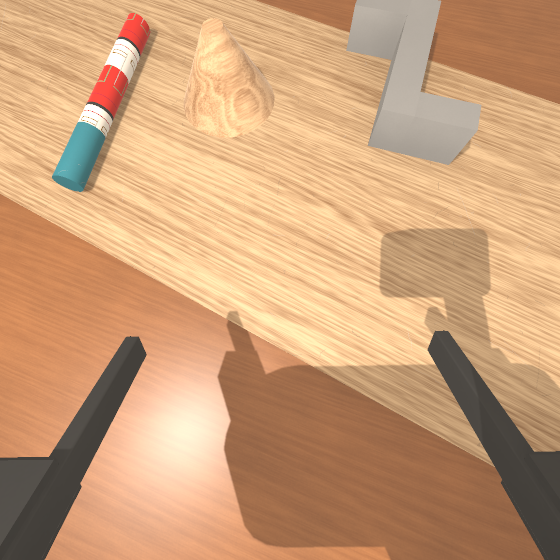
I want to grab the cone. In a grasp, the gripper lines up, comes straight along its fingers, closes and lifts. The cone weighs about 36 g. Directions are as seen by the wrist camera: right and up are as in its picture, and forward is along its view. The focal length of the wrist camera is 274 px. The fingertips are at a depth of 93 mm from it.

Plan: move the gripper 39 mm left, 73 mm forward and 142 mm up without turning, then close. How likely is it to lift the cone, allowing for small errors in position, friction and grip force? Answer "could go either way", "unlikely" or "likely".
unlikely

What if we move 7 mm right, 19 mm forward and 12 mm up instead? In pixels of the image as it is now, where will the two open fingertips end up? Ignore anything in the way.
[185, 303] and [421, 298]

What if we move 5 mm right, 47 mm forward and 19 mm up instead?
[199, 284] and [388, 280]

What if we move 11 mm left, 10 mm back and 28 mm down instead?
[94, 441] and [411, 437]
